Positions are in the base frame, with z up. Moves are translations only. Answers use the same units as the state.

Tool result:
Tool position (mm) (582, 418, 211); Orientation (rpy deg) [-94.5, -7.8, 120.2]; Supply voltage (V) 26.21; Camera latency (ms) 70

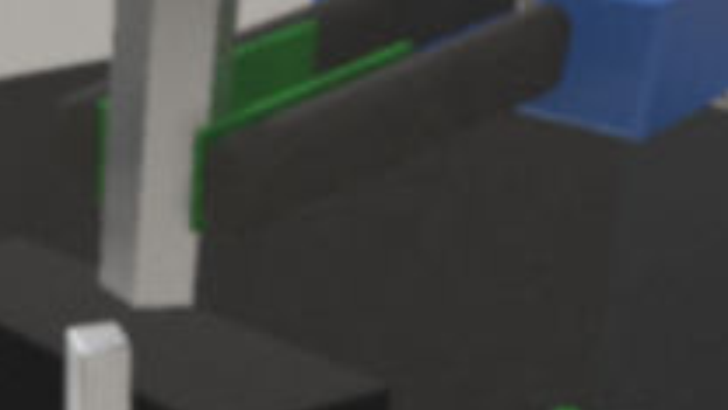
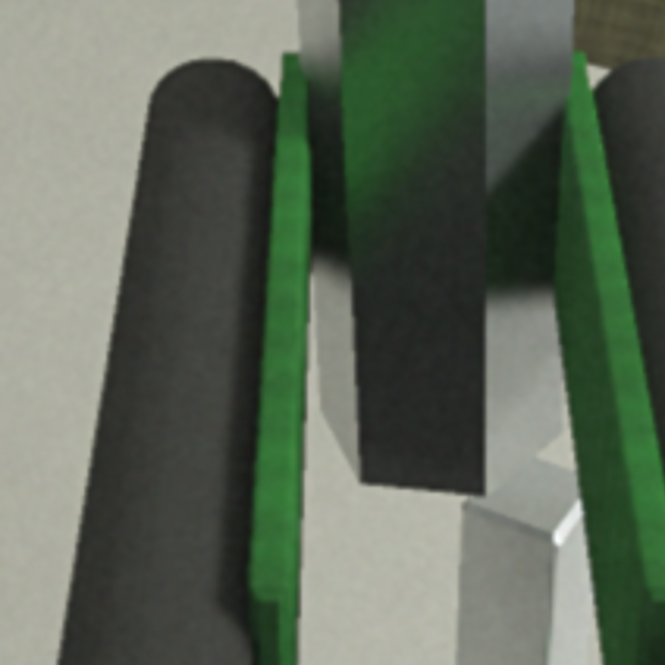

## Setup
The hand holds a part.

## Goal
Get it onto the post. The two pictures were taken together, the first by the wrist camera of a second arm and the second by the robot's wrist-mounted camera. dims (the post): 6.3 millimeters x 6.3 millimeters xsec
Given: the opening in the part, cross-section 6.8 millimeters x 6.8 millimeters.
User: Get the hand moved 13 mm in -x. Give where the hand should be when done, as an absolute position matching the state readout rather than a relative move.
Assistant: (569, 418, 211)

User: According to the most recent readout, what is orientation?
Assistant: [-94.5, -7.8, 120.2]
